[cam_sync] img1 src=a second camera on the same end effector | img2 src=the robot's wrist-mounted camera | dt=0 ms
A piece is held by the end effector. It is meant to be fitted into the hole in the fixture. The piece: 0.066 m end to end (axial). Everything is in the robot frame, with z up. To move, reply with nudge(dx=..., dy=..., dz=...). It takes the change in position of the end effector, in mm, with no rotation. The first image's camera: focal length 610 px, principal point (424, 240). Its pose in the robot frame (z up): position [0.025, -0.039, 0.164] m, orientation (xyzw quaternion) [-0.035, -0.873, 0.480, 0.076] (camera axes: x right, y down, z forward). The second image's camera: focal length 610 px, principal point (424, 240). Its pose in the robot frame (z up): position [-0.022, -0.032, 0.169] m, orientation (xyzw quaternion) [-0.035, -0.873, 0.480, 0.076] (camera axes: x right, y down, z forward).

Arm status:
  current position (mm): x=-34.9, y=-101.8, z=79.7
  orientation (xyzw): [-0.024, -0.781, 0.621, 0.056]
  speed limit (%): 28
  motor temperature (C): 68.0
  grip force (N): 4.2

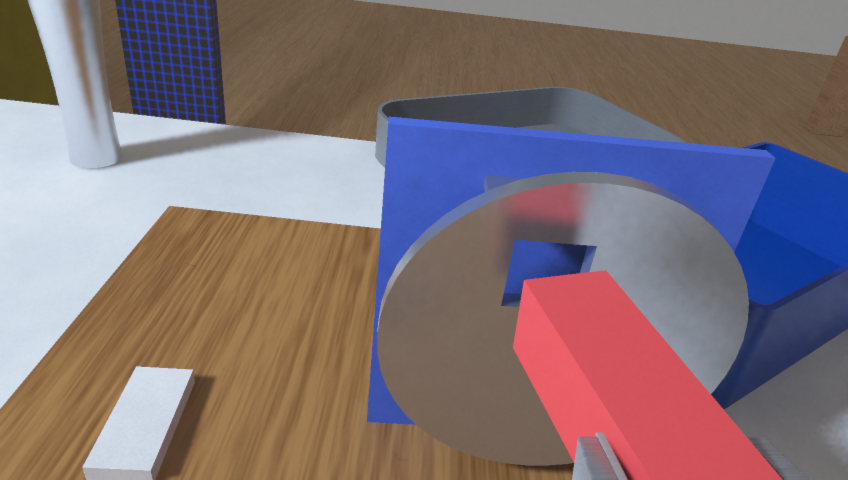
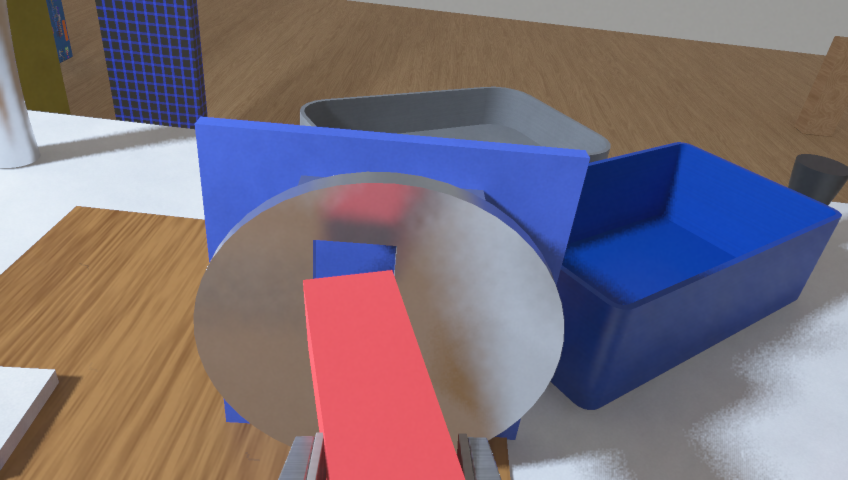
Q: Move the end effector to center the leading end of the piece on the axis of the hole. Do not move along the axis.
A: nudge(dx=0.0, dy=0.0, dz=0.0)
